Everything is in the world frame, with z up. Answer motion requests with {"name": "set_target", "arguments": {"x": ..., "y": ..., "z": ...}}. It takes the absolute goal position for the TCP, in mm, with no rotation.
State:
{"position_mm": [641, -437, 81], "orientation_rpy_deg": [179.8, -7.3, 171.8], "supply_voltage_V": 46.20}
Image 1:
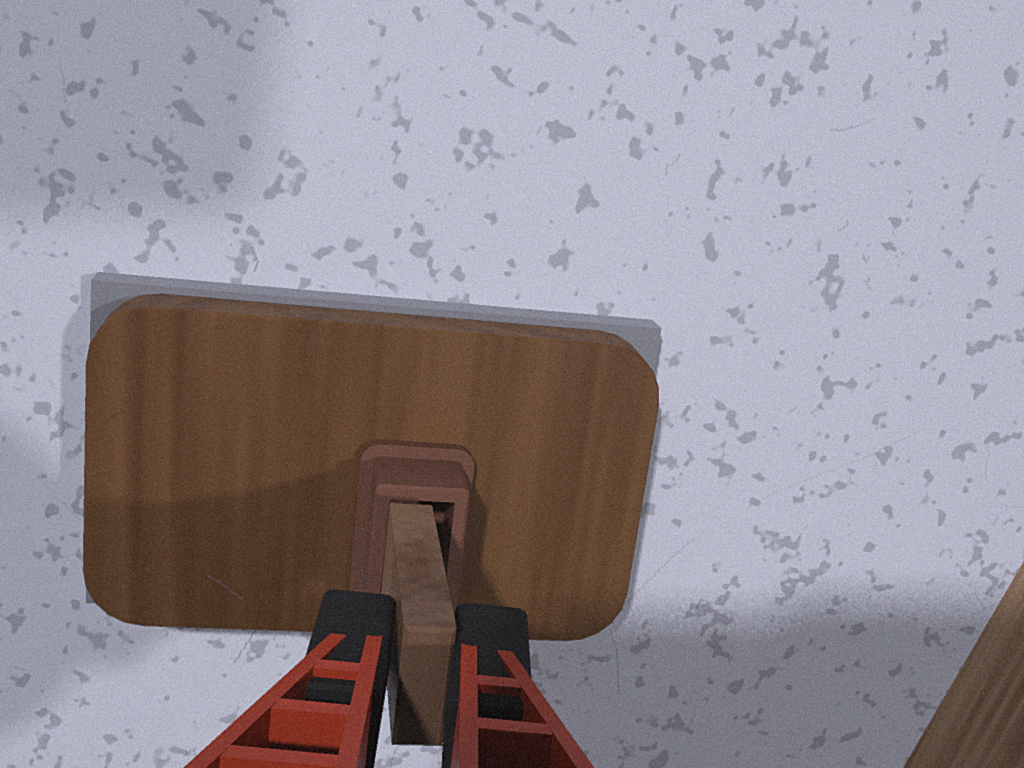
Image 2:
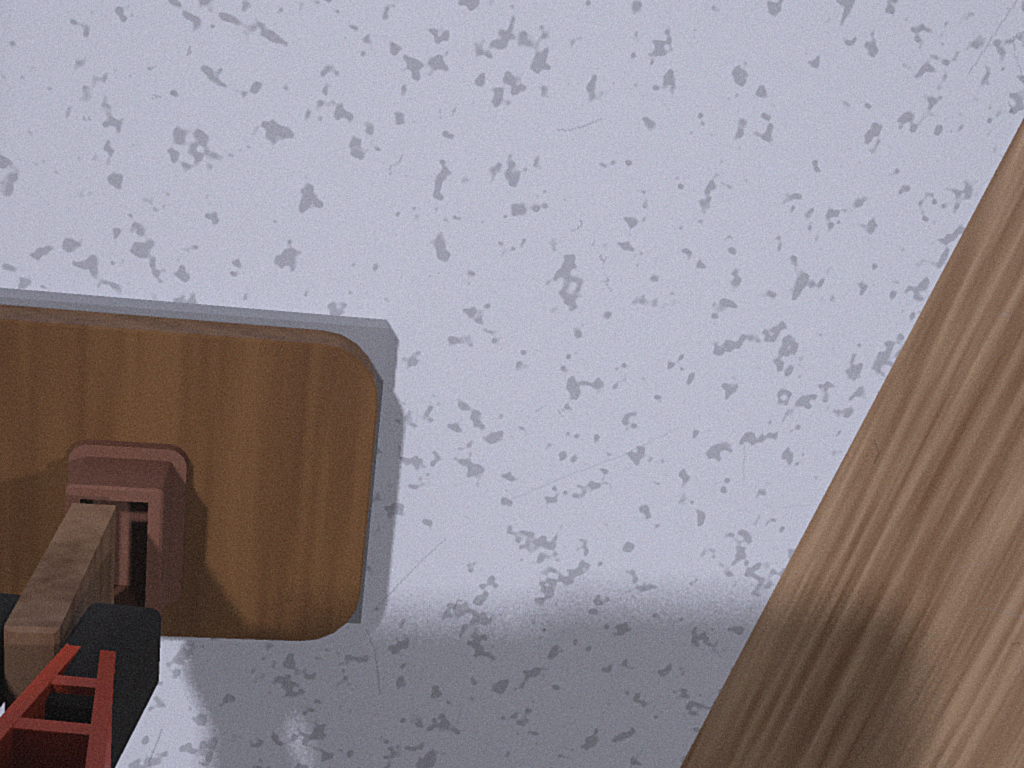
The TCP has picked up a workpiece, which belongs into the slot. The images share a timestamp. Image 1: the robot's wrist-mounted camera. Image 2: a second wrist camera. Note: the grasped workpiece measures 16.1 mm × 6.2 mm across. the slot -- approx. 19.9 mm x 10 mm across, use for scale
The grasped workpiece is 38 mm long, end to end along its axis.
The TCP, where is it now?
[641, -437, 81]
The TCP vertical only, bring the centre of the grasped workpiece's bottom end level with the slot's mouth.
{"name": "set_target", "arguments": {"x": 641, "y": -437, "z": 77}}
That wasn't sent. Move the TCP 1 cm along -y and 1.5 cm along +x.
{"name": "set_target", "arguments": {"x": 656, "y": -447, "z": 81}}
